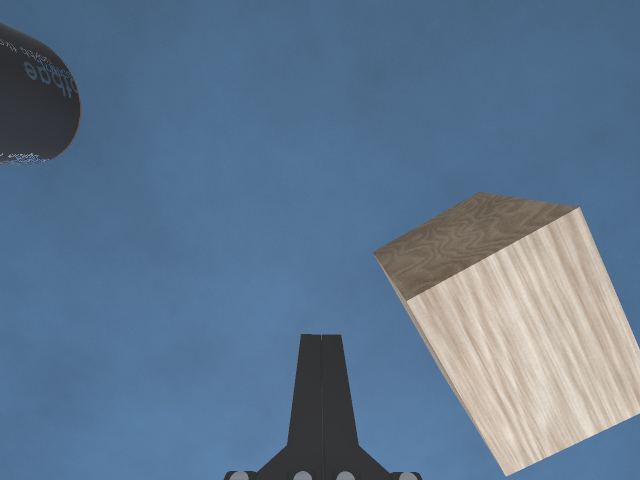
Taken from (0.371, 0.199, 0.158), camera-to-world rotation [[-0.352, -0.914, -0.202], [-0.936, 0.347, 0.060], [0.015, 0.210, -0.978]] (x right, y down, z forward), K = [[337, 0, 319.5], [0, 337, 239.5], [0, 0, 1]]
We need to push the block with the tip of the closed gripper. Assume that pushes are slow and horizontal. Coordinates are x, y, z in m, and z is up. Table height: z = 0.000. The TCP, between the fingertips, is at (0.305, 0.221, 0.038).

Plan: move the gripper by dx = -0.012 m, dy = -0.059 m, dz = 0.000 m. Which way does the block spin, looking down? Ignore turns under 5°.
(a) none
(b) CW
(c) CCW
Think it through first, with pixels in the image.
The push goes from (320, 348) to (473, 325).
In the image, it goes mostly right.
The center of mass is at (490, 313). Projected to the push's height, it's at (500, 322).
The push's line passes through the center of mass.
Pushing right, through the center of mass, slides it with almost no turn.
Answer: a
